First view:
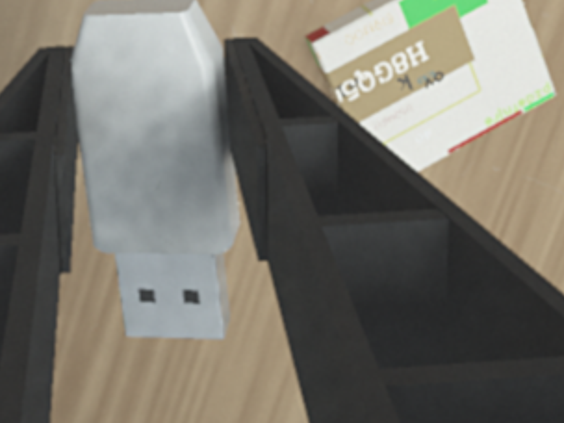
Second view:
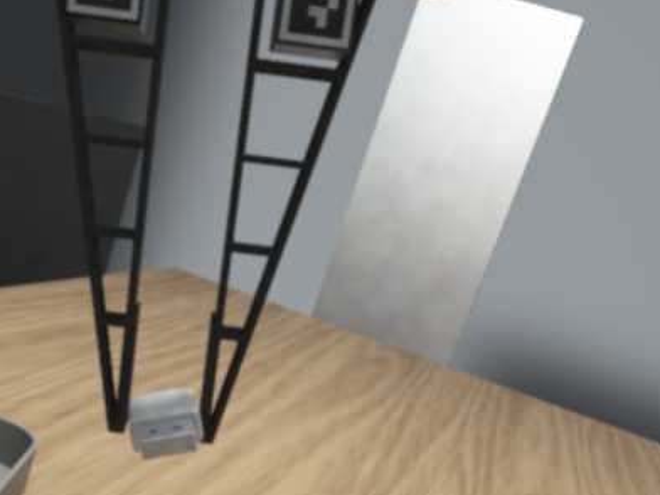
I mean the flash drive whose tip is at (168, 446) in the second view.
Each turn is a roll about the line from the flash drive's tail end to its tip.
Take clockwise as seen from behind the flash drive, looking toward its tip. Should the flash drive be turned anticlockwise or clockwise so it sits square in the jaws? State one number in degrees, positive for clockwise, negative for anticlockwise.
-16
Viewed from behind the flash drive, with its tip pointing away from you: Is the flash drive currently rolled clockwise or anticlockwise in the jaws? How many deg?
Clockwise, 16°
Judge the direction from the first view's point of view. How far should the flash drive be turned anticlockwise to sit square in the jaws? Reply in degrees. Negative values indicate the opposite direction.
16
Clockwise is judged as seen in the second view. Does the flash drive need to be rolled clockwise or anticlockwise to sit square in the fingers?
Clockwise
